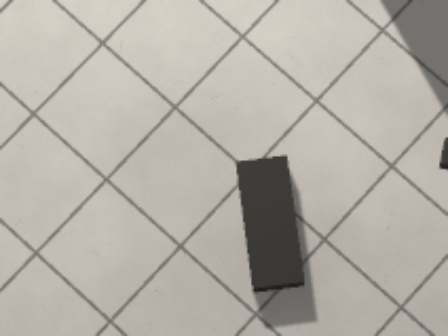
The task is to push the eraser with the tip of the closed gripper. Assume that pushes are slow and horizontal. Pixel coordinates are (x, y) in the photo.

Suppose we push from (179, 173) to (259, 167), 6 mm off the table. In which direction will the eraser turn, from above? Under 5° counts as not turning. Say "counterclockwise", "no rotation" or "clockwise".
clockwise
